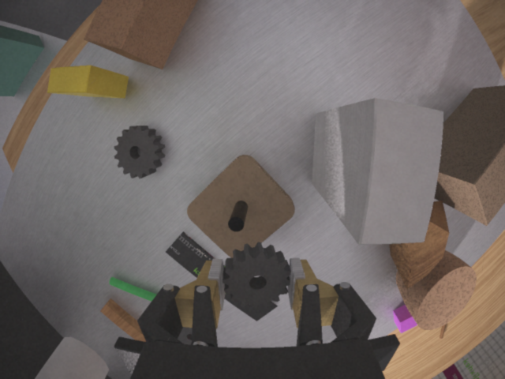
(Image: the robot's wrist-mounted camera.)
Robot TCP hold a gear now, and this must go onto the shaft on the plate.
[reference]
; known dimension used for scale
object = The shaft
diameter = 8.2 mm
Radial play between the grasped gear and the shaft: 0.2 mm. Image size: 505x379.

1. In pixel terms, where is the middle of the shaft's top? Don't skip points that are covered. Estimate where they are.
[236, 224]

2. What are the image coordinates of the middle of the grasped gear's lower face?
[255, 270]

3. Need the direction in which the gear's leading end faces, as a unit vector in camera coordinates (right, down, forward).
[-0.08, -0.26, 0.96]

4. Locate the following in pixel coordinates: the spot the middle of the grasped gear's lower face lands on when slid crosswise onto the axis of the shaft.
[235, 226]

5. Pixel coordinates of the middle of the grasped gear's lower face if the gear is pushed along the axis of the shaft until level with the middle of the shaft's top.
[256, 268]

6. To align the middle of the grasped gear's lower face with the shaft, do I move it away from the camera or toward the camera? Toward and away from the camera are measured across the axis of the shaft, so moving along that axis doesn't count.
Toward

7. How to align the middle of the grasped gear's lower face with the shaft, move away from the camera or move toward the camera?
Toward
